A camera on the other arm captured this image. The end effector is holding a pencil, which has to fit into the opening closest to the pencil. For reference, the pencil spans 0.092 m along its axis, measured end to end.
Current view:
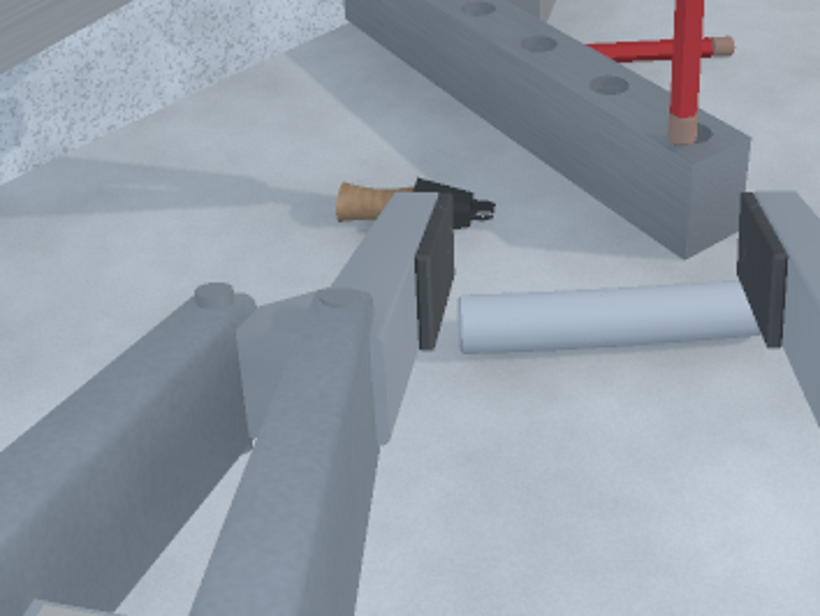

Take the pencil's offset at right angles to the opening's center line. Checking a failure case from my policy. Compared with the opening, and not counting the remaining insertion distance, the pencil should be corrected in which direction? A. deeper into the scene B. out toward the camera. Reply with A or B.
A

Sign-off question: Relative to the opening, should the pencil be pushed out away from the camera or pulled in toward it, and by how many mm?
Out away from the camera, 6.9 mm

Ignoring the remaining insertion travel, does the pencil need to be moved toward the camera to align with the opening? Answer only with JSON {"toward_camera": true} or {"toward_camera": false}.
{"toward_camera": false}

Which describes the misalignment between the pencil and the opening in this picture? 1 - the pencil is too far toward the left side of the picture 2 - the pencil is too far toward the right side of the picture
1

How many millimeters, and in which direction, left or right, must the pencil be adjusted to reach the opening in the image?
2.2 mm, right

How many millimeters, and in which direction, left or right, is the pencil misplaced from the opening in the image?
2.2 mm, left
